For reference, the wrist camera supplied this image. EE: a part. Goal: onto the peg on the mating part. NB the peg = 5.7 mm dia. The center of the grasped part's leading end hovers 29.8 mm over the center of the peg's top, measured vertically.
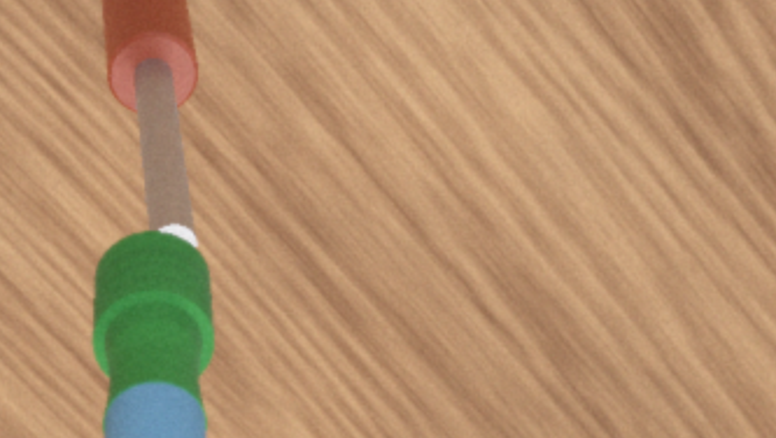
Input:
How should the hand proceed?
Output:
Tilt the part's tail end 2 deg to the right, pivoting on its leading end. Shift the part 2.8 mm to the right and 13.0 mm away from the viewer. Then slide it straight on.
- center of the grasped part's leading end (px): (152, 279)
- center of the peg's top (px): (173, 245)
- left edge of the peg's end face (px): (150, 247)
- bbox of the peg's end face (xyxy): [150, 225, 196, 264]
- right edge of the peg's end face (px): (196, 242)
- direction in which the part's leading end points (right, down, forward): [-0.01, -0.47, 0.88]
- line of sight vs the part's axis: 31 deg
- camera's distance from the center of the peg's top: 23.6 cm
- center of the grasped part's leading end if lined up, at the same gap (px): (189, 379)
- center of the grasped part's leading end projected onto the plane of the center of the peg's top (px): (139, 153)
